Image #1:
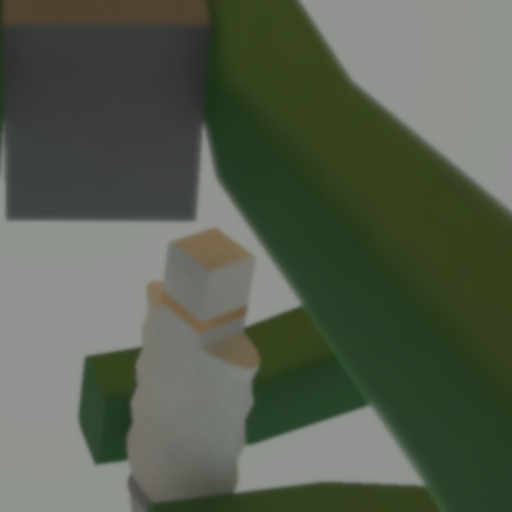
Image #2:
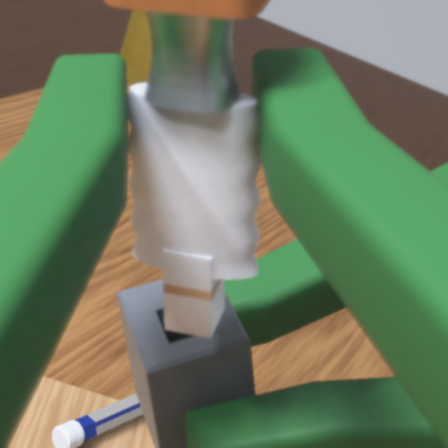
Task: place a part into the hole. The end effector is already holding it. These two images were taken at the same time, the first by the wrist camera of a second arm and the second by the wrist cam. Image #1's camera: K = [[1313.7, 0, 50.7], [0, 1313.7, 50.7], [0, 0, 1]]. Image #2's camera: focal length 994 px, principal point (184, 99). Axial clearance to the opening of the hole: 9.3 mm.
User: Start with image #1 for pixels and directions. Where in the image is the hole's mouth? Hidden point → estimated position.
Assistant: (114, 177)

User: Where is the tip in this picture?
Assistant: (212, 248)

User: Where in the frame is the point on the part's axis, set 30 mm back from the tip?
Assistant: (176, 482)

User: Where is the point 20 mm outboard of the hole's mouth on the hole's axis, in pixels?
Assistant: (109, 335)

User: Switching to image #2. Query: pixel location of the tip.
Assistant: (195, 319)

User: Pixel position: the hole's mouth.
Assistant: (185, 319)

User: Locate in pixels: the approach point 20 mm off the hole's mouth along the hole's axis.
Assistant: (170, 207)

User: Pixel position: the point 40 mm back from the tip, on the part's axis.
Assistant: (191, 25)

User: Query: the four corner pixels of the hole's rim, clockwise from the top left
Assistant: (155, 310), (201, 296), (217, 329), (168, 343)

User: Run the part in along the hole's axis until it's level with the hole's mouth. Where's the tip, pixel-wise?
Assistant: (201, 371)

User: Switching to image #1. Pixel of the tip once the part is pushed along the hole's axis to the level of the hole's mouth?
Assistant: (218, 172)

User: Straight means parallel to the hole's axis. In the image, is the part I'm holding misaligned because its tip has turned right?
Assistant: Yes

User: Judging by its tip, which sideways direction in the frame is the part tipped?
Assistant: Right

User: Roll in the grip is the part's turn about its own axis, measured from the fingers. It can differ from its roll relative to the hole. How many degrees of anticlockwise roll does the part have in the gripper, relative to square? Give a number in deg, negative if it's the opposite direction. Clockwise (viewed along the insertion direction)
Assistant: -20

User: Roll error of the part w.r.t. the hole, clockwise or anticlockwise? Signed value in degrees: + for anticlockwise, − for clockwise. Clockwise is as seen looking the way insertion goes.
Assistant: -34

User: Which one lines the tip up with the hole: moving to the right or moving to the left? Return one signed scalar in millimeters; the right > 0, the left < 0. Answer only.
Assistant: -9.8

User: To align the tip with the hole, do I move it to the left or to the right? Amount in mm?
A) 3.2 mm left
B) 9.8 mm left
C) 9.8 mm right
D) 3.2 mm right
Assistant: B

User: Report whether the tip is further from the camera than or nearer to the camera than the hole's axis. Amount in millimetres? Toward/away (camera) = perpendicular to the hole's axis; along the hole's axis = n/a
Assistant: Further, 1.9 mm

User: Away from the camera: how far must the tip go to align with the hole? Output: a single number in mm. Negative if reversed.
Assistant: -1.9

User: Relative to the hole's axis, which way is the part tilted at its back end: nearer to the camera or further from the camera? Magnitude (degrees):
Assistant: Nearer, 7°

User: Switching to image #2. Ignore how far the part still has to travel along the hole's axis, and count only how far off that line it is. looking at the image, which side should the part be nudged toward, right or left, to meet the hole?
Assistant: left

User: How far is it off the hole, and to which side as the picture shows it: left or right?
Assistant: 1.2 mm to the right

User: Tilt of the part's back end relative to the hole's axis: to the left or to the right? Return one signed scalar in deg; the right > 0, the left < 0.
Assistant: 5

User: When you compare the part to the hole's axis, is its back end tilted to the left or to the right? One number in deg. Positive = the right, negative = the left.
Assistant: 5

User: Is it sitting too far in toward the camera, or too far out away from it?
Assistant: Too far in toward the camera
